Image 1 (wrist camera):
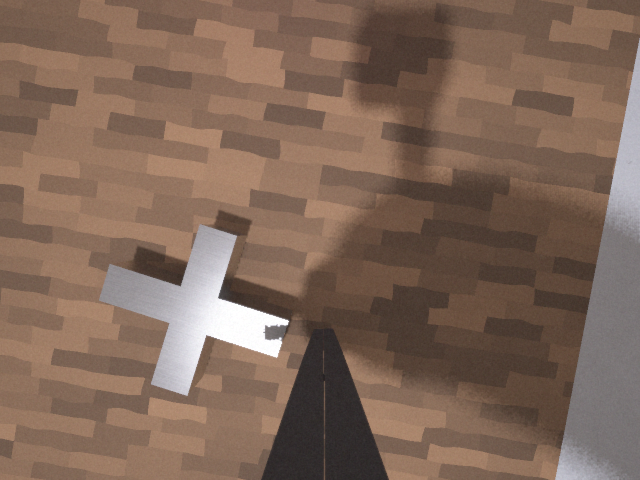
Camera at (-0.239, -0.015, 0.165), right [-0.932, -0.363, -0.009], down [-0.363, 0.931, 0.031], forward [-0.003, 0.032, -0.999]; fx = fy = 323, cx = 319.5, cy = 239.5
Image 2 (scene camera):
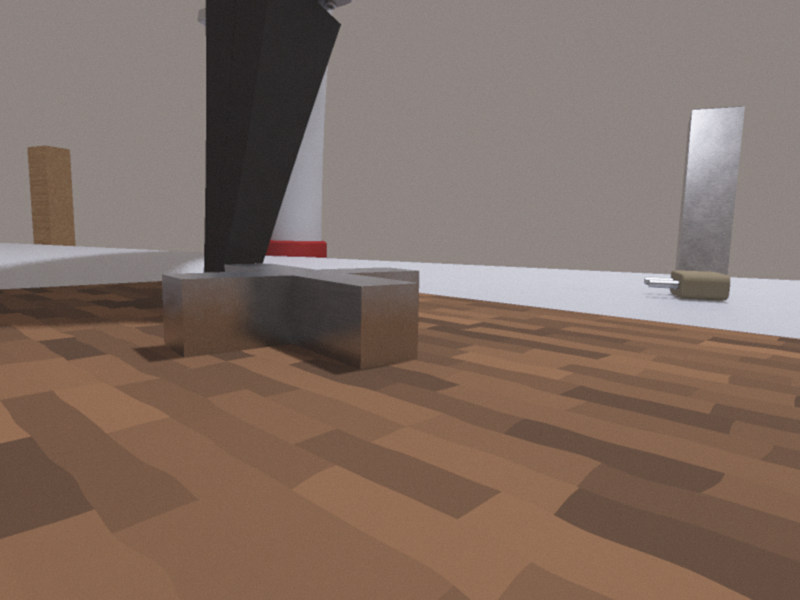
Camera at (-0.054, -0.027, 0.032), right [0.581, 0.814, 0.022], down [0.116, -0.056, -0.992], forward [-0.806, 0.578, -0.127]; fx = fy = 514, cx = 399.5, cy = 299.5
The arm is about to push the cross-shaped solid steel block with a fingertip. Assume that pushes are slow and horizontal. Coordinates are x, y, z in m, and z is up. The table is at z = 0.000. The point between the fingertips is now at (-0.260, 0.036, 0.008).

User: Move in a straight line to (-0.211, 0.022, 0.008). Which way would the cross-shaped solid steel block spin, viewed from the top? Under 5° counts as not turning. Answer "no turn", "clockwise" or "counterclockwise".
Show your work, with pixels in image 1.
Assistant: The push goes from (323, 343) to (242, 280).
In image 1, it goes mostly left.
The center of mass is at (201, 305).
The push's line passes above the center of mass.
Pushing left, above the center of mass, turns it counterclockwise.
Answer: counterclockwise

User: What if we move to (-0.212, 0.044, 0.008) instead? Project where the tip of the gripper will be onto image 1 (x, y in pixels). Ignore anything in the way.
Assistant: (228, 322)

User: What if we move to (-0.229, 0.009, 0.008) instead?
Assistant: (286, 269)

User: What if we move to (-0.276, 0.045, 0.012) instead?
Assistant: (349, 375)
